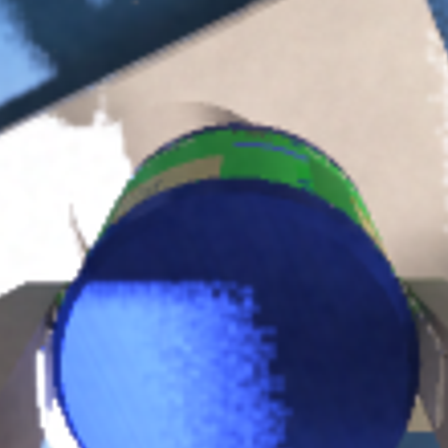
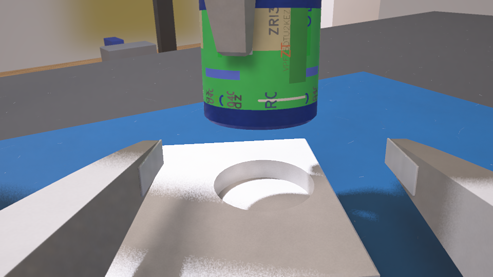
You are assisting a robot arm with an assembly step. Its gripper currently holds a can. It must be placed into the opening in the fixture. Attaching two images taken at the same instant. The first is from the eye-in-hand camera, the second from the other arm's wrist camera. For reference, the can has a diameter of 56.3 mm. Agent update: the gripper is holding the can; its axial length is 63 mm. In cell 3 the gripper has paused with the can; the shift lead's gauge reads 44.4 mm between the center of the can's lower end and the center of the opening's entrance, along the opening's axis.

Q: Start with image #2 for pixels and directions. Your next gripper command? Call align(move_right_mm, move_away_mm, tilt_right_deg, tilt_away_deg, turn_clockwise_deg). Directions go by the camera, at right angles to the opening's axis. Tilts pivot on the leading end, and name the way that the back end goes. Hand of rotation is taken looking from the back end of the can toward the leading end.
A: align(1.8, 9.1, 0, -7, 0)
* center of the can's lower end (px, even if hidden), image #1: [237, 254]
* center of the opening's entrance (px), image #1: [182, 215]
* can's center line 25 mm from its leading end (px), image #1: [236, 293]
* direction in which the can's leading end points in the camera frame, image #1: [0.08, -0.32, 0.94]
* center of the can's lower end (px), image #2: [260, 116]
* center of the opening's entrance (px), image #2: [263, 182]
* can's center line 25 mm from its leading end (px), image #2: [260, 66]
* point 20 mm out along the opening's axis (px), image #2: [263, 151]
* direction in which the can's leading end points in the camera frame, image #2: [0.01, 0.95, 0.30]
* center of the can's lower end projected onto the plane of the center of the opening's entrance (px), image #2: [260, 191]
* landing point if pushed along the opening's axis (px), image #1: [219, 210]
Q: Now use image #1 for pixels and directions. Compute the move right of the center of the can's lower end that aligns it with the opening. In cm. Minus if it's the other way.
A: -0.92
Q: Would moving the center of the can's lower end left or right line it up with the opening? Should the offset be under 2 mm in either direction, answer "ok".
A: left
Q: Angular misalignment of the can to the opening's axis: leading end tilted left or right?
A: right
